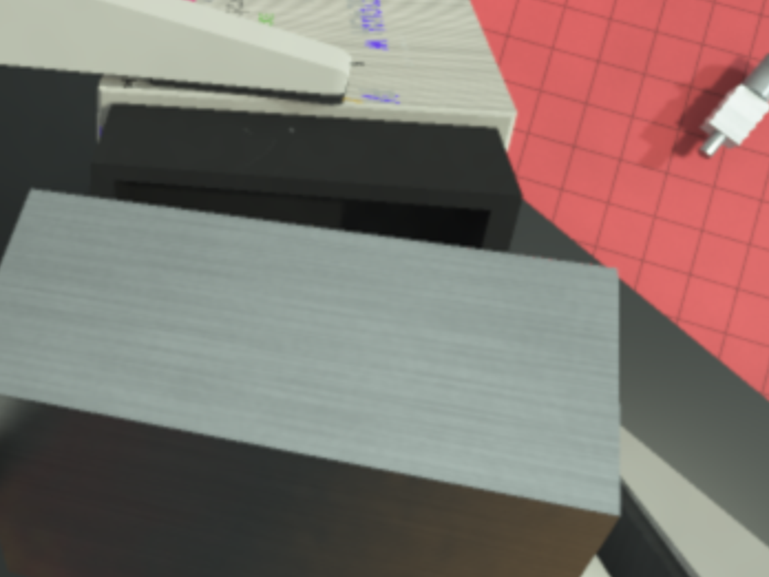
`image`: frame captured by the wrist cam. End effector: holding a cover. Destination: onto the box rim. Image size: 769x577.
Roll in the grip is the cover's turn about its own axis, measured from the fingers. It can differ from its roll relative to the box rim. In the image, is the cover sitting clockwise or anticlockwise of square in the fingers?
anticlockwise

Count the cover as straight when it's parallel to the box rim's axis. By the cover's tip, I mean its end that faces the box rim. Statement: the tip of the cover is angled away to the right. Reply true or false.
true

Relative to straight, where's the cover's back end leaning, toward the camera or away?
It's leaning away from the camera.

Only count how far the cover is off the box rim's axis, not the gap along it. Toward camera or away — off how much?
7 mm toward the camera.

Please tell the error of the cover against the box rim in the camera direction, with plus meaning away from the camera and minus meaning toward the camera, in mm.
-7 mm

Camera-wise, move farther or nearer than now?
Farther

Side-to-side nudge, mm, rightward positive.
-1 mm

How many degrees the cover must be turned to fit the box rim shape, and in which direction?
1.5° clockwise

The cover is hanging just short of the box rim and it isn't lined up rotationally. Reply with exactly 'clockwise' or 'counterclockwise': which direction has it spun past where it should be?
counterclockwise

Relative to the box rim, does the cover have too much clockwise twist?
No.
